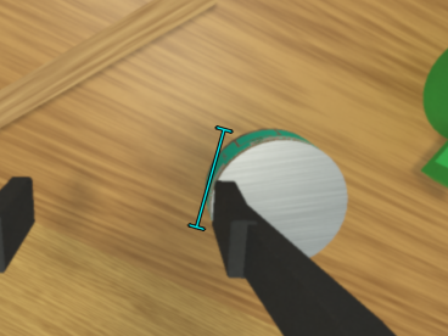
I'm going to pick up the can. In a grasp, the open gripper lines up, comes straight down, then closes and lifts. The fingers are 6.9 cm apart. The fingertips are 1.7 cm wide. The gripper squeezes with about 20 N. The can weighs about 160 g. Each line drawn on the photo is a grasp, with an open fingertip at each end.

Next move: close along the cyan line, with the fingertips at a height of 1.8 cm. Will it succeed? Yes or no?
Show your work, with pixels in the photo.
Open fingertips: (196, 227) and (224, 129)
Way in: clear.
The fingers overlap it by 1.7 cm from their tips.
They meet a corner or a slope.
That's too steep for friction to hold.
Answer: No
